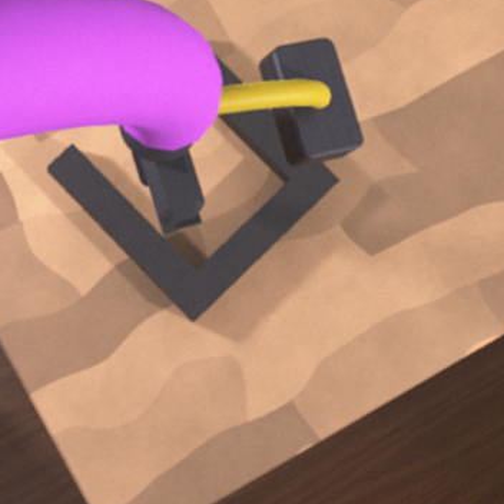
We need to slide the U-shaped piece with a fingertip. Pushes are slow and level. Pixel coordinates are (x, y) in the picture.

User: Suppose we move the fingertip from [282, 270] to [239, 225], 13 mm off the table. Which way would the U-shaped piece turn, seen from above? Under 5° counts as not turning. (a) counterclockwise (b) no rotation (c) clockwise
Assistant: b
